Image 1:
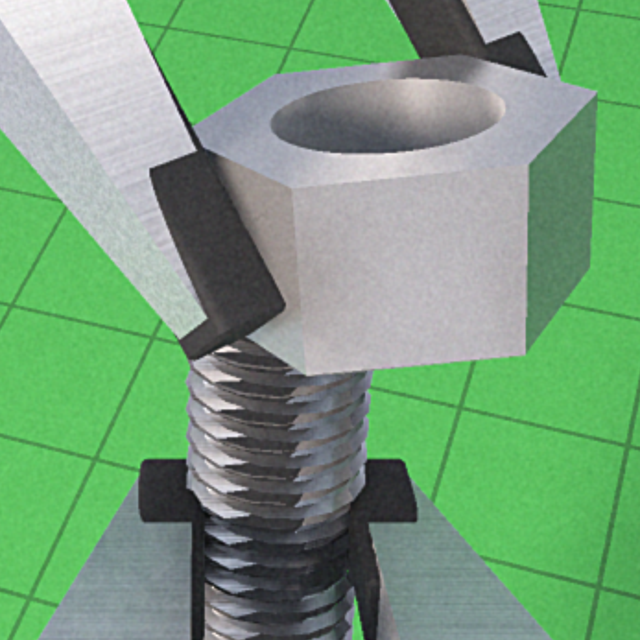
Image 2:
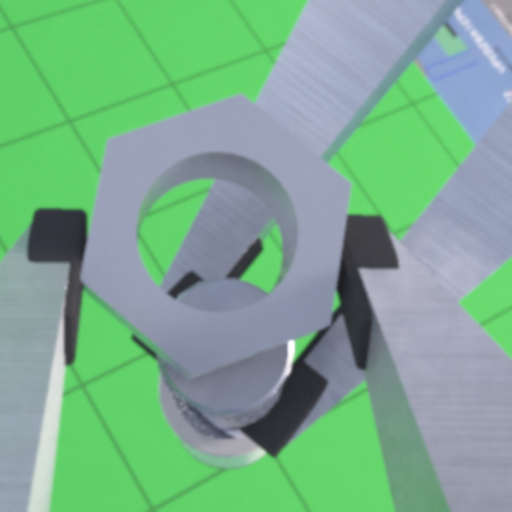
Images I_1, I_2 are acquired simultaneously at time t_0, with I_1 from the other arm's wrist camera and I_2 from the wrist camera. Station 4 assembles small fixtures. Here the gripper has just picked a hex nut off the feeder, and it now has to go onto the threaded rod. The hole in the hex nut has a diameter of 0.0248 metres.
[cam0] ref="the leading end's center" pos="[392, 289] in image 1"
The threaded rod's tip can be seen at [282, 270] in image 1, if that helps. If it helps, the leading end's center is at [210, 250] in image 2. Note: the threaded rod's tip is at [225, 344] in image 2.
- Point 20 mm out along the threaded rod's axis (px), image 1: [288, 108]
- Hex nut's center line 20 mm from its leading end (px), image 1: [386, 117]
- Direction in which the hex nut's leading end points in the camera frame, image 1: [0.11, 0.85, 0.51]
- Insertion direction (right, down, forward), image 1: [0.00, 0.85, 0.53]
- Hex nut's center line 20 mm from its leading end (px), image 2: [217, 231]
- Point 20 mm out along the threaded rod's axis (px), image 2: [224, 325]
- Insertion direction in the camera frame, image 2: [0.03, 0.26, 0.97]
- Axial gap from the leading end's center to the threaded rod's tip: 2.5 mm
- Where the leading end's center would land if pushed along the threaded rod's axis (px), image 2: [210, 253]
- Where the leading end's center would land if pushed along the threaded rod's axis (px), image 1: [391, 308]

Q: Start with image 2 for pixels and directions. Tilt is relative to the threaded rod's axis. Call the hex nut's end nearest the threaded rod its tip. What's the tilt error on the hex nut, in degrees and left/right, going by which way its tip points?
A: 4° left

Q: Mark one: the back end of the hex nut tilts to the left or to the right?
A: right

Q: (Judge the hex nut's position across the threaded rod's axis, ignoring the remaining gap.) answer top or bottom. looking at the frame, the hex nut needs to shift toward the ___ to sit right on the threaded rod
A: bottom

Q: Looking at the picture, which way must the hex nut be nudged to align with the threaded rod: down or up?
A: Down

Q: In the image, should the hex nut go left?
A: No

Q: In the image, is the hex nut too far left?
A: Yes

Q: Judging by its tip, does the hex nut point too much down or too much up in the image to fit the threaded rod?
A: up

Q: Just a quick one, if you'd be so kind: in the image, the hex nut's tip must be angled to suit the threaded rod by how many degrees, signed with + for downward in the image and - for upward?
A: +5°
